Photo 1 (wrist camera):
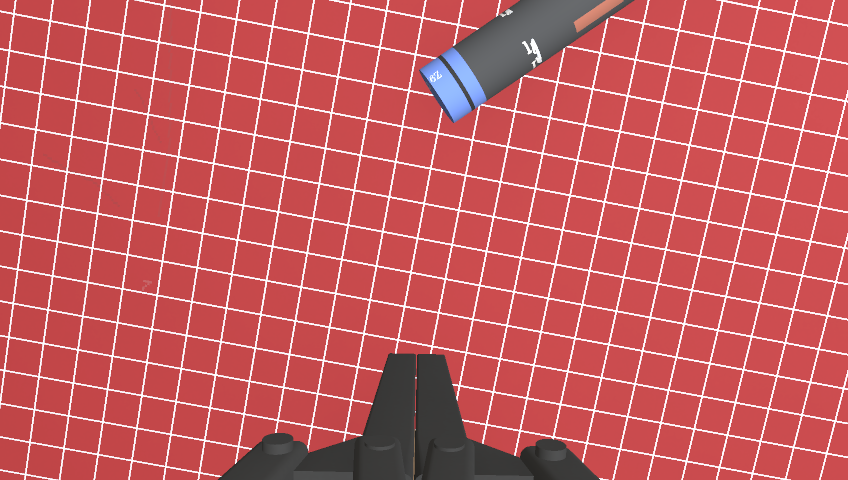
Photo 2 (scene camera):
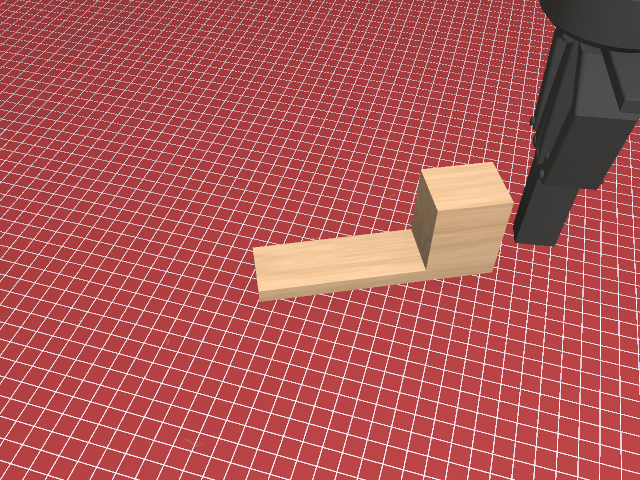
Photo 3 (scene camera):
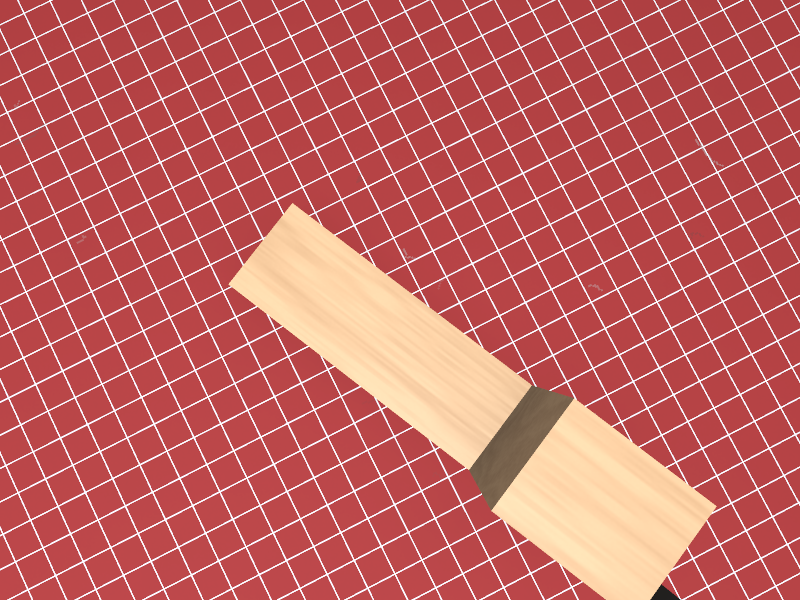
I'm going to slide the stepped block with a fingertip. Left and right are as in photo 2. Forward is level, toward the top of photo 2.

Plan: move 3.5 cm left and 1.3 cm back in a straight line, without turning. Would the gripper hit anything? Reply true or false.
true
